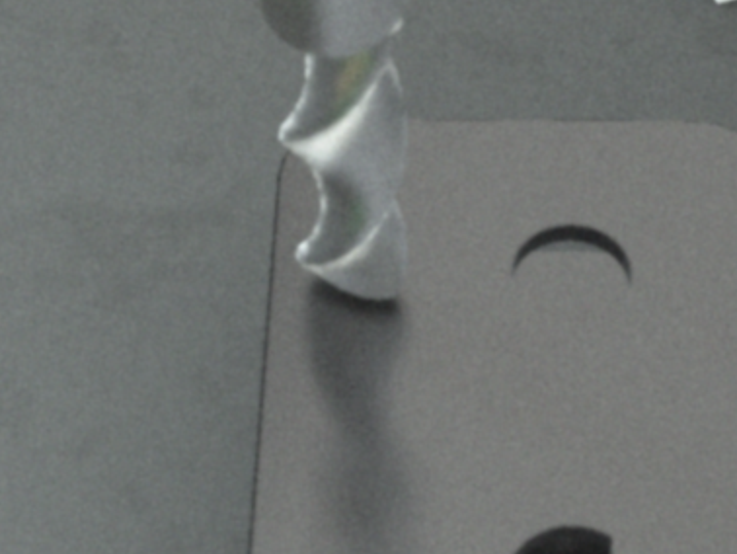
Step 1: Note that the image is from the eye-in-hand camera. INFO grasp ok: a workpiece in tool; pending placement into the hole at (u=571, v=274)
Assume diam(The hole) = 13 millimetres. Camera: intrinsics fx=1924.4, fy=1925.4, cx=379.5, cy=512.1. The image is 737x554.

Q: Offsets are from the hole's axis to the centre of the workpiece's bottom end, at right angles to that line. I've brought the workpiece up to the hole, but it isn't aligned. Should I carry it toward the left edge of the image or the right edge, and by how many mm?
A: The right edge, 23 mm
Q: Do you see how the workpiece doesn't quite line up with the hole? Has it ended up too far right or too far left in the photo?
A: It's ended up too far left.
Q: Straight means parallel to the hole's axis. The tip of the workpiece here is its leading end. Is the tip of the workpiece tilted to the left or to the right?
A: The tip is tilted to the left.
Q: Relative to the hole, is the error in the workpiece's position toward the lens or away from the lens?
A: Toward the lens
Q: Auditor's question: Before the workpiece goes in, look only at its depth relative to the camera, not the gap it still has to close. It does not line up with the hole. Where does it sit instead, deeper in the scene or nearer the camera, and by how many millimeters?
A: Nearer the camera, 1 mm
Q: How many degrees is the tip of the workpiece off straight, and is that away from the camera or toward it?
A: 13°, away from the camera
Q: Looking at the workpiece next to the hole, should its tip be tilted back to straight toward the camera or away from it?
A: Its tip should be tilted back toward the camera.
